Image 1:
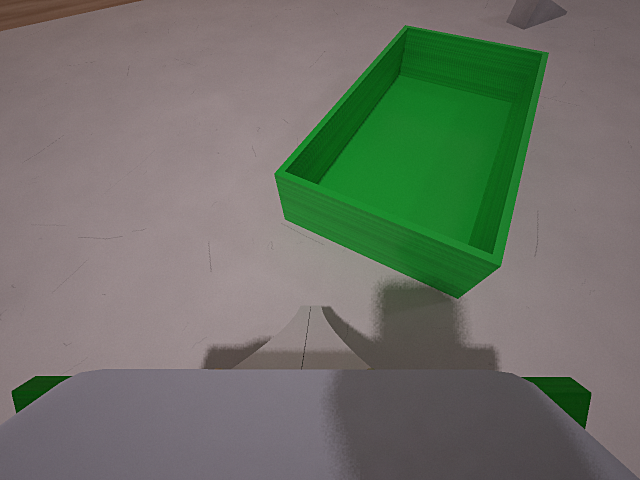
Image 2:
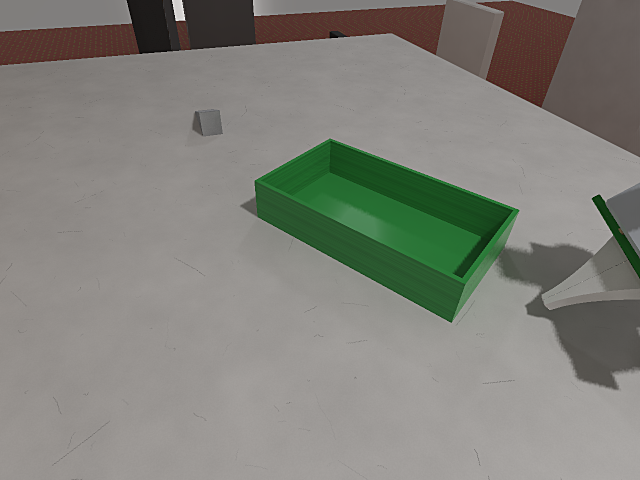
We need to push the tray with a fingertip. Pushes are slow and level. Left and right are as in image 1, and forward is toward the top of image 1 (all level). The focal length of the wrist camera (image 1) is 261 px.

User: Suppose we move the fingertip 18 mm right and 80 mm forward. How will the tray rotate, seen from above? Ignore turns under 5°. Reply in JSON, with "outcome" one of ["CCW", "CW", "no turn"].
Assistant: {"outcome": "CW"}

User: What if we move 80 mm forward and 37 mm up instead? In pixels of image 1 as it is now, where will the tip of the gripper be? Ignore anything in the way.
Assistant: (310, 135)
